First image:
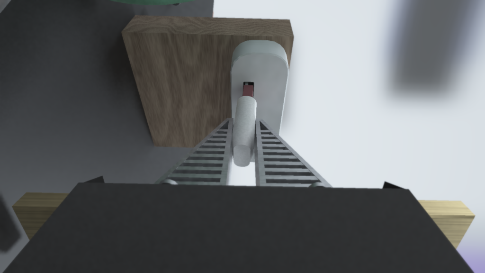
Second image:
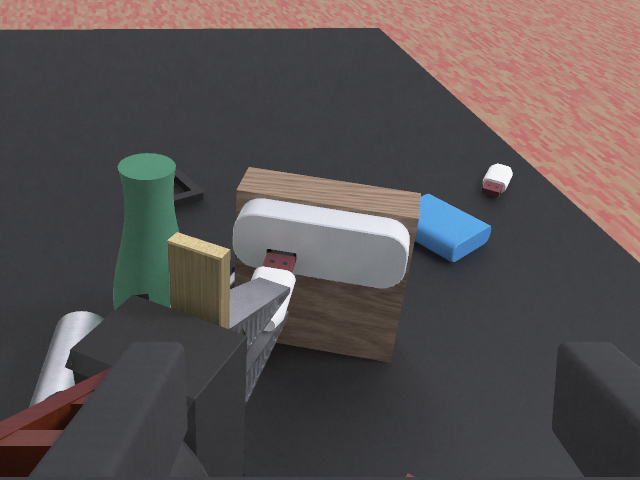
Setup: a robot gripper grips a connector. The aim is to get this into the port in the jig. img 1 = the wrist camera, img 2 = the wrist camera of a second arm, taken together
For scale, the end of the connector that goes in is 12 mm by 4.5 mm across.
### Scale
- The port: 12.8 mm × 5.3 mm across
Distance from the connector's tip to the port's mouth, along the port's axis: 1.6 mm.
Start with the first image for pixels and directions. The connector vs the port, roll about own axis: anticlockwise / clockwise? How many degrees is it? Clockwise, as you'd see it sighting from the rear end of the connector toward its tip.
0°

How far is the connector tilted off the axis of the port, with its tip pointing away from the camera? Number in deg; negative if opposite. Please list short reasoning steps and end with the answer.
Tip at (248, 95)
30 mm back along its center line: (243, 137)
If it were straight, that would be at (247, 138)
The difference has a component of 0.3 px nearer to the camera
At about 1.77 px/mm, that's 0.3 / 1.77 = 0.2 mm
Its rear end leans asin(0.2 / 30) = 0° that way
Answer: 0

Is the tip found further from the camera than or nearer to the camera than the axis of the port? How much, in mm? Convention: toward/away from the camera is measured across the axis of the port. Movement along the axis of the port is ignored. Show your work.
The first image: tip at (248, 95), port at (248, 93)
The second image: tip at (281, 258), port at (281, 256)
Let g be the gap along the axis, d the offset away from the first image's camera, and s the offset to the right in the first image
s ≈ 0.0 mm
In the first image it looks 1.2 mm out along the axis: 0.57 g + 0.82 d = 1.2
In the second image it looks 0.9 mm out along the axis: 0.59 g - 0.19 d - 0.78 s = 0.9
Solving: g = 1.6 mm, d = 0.3 mm
Answer: 0.3 mm further

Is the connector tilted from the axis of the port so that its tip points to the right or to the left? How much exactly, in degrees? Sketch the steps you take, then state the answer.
Tip at (248, 95)
30 mm back along its center line: (243, 137)
If it were straight, that would be at (247, 138)
The difference has a component of 3.5 px to the left
At about 2.45 px/mm, that's 3.5 / 2.45 = 1.4 mm
Its rear end leans asin(1.4 / 30) = 3° that way, so its tip points to the right
Answer: 3° right
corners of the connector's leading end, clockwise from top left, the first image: (243, 84), (253, 85), (252, 105), (243, 105)
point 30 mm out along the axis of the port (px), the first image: (247, 134)
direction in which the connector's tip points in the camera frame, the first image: [0.08, -0.68, 0.73]
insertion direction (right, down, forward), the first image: [0.03, -0.69, 0.72]
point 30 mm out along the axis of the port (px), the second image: (265, 299)
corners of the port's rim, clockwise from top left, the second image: (266, 248), (296, 253), (295, 263), (266, 258)
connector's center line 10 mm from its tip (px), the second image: (276, 273)
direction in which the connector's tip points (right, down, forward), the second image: [0.17, -0.59, 0.79]
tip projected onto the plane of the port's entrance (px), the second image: (282, 256)
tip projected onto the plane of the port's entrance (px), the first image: (248, 93)

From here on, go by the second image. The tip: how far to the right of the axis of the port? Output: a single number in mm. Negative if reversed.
0.3
